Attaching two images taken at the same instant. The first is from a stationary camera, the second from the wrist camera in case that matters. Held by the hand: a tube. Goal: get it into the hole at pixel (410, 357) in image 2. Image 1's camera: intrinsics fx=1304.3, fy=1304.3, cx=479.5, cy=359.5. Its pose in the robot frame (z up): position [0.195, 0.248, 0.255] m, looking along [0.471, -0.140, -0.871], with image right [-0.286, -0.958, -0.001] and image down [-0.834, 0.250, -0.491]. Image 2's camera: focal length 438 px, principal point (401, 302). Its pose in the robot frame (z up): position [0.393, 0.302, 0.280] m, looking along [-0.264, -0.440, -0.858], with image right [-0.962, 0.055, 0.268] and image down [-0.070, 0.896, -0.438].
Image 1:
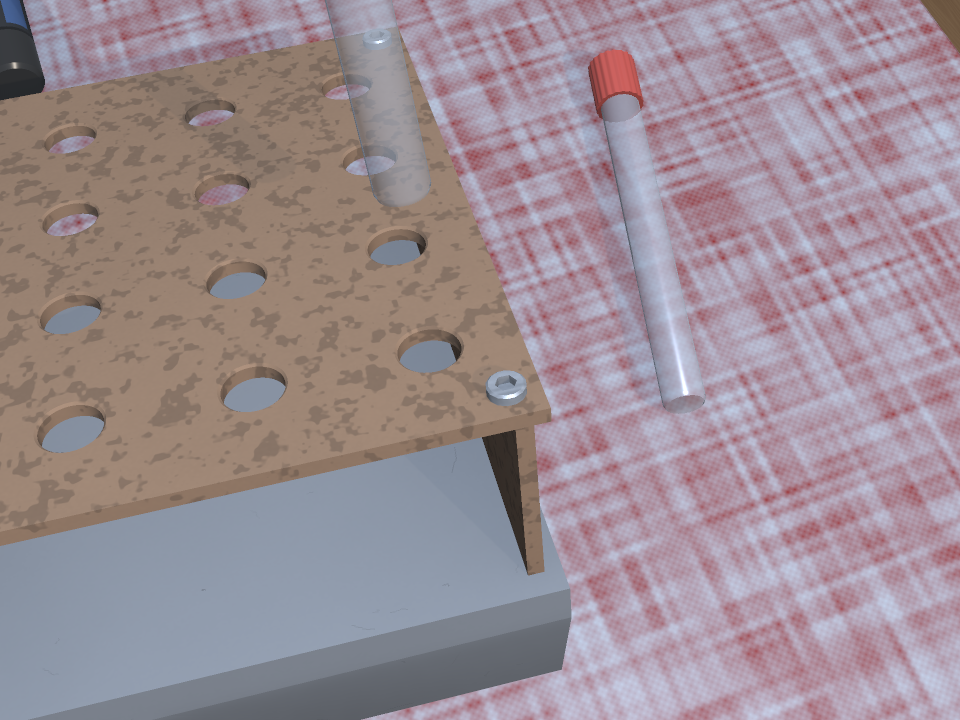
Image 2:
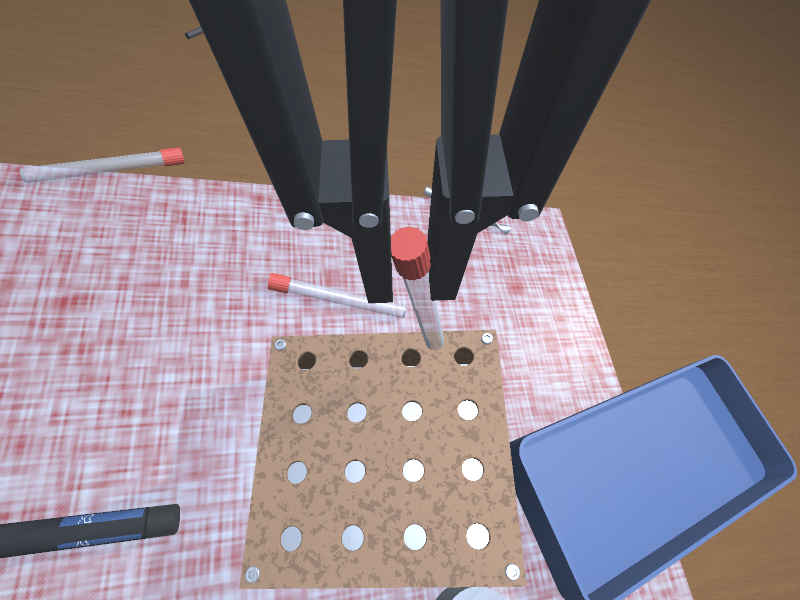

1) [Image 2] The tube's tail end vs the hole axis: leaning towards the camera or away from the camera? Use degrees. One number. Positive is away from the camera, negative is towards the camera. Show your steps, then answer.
Tip at (434, 341)
50 mm back along its center line: (424, 303)
If it were straight, that would be at (437, 295)
The difference has a component of 7.5 px towards the camera
At about 2.24 px/mm, that's 7.5 / 2.24 = 3.3 mm
Its tail end leans asin(3.3 / 50) = 4° that way, so its tip points away from the camera
So: -4

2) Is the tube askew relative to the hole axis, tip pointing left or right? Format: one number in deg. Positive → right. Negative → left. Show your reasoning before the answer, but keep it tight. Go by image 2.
Tip at (434, 341)
50 mm back along its center line: (424, 303)
If it were straight, that would be at (437, 295)
The difference has a component of 13.1 px left
At about 2.52 px/mm, that's 13.1 / 2.52 = 5.2 mm
Its tail end leans asin(5.2 / 50) = 6° that way, so its tip points right
So: 6

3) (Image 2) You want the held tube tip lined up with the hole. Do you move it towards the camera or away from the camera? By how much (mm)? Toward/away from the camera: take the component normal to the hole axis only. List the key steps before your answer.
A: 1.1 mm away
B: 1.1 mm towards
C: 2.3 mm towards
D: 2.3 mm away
Image 2: tip at (434, 341), hole at (410, 357)
Image 1: tip at (403, 192), hole at (396, 245)
Let g be the gap along the axis, d the offset away from image 2's camera, and s the offset to the right in image 2
s ≈ 12.7 mm
In image 2 it looks 6.8 mm out along the axis: 0.34 g + 0.94 d - 0.07 s = 6.8
In image 1 it looks 8.0 mm out along the axis: 0.8 g + 0.05 d - 0.6 s = 8.0
Solving: g = 19.5 mm, d = 1.1 mm
So: B

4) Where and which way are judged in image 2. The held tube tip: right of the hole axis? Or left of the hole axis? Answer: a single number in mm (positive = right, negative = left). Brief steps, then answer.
Tip at (434, 341), hole at (410, 357)
Gap along the axis ≈ 19.5 mm
Pushed straight in, it lands at (434, 355)
Its miss has a component of 23.6 px right
Scale that way ≈ 1.86 px/mm
Offset = 23.6 / 1.86 = 12.7 mm
So: 12.7

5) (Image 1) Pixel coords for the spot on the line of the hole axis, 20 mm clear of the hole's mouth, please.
(381, 149)

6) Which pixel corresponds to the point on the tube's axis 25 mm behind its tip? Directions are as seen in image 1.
(369, 46)

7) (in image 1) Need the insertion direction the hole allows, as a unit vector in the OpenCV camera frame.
[0.08, 0.73, 0.68]

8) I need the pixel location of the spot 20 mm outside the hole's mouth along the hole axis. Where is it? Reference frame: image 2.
(409, 344)

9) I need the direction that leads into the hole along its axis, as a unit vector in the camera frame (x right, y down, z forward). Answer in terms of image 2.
[0.05, 0.45, 0.89]

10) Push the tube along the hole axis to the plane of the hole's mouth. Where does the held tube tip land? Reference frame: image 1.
(416, 287)

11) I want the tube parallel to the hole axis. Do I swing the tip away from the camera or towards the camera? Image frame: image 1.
Away

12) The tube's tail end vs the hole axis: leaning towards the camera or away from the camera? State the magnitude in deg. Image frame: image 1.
Away, 6 deg
